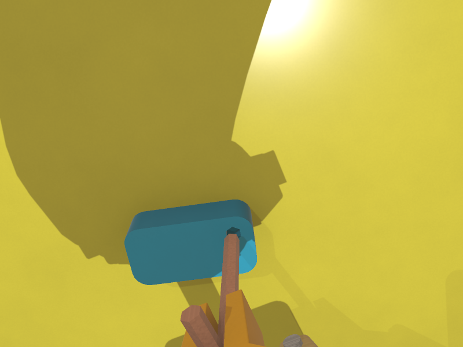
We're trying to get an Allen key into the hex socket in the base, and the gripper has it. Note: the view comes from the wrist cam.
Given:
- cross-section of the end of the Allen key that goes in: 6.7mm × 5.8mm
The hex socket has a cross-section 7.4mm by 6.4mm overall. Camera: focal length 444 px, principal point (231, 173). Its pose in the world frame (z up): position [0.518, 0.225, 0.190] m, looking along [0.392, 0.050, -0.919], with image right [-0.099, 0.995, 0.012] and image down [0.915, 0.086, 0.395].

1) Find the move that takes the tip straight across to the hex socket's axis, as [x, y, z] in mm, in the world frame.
[0.0, 0.7, 0.0]

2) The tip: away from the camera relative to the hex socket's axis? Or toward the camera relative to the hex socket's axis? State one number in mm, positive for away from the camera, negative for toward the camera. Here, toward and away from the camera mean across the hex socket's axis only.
0

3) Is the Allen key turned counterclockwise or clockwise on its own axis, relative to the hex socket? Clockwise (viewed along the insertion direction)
counterclockwise

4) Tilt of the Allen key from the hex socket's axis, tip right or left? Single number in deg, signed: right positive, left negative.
+2

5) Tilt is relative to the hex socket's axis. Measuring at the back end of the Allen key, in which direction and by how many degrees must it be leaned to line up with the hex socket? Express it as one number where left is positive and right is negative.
-2°

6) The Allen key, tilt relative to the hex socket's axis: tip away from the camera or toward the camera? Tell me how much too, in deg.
toward, 2°

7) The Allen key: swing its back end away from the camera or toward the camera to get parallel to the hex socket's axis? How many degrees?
toward, 2°
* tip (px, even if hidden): (231, 238)
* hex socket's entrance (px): (233, 233)
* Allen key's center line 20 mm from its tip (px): (230, 267)
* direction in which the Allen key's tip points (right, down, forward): [0.03, -0.43, 0.90]
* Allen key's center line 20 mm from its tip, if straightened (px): (232, 265)
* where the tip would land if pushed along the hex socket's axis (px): (231, 233)
